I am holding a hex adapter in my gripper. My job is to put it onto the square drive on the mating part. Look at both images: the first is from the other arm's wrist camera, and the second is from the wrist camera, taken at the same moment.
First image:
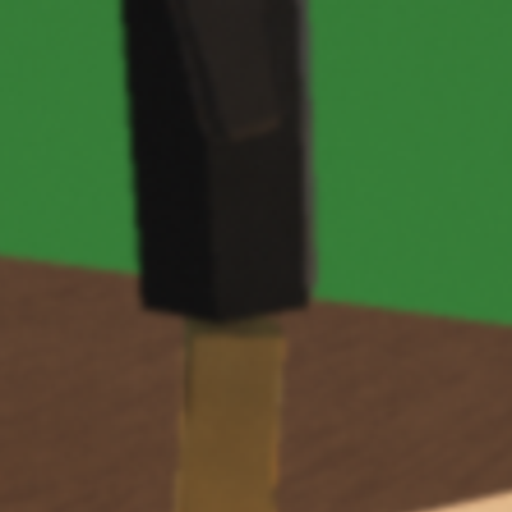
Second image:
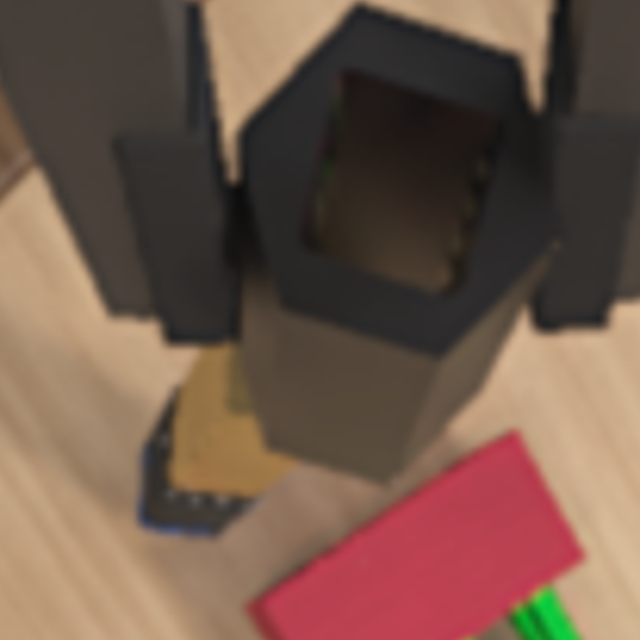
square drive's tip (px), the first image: [233, 327]
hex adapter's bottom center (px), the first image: [230, 297]
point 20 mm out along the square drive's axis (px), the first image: [242, 124]
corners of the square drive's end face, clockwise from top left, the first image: [184, 316], [277, 319], [284, 338], [186, 335]
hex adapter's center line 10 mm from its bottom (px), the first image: [225, 201]
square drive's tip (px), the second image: [292, 353]
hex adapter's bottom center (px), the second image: [356, 355]
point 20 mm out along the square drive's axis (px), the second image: [326, 310]
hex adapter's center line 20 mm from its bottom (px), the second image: [376, 277]
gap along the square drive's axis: 2.1 mm
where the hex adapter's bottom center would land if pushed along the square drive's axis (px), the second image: [352, 359]
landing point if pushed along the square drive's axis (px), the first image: [229, 318]
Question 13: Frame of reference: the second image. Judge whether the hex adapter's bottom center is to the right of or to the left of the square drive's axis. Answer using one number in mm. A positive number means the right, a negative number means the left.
4.5
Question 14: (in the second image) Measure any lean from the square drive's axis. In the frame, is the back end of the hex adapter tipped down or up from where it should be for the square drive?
up
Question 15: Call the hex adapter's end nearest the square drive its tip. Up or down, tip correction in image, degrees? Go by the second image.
Up 6°
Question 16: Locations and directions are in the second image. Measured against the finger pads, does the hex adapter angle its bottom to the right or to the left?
left
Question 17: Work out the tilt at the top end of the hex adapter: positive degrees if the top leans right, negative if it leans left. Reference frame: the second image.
-4°
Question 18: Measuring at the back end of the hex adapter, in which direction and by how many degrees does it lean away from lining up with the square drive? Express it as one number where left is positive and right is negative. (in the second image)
+4°
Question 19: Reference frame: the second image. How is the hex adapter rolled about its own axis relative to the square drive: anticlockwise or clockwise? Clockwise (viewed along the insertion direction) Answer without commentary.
clockwise
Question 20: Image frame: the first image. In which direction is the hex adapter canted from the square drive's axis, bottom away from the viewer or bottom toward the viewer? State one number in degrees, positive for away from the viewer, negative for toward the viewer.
5
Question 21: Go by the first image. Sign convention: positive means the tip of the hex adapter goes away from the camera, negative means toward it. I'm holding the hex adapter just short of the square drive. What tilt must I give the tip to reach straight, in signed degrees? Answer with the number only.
-5
